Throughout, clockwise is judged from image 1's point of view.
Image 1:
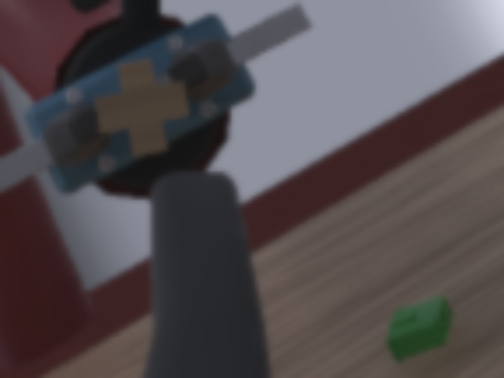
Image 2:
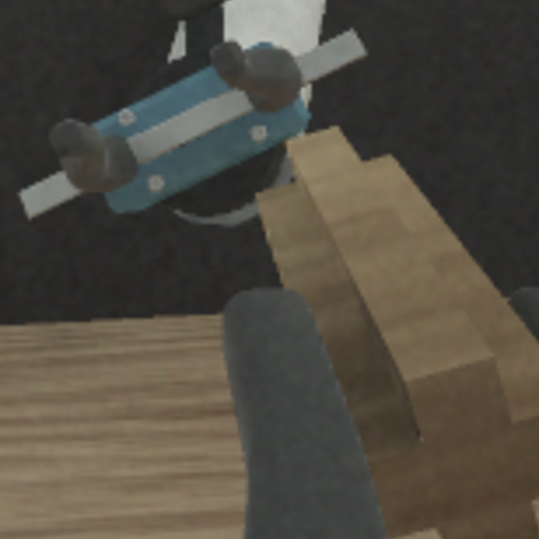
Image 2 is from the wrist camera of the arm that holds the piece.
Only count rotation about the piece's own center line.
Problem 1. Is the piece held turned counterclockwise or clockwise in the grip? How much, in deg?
Clockwise, 16°
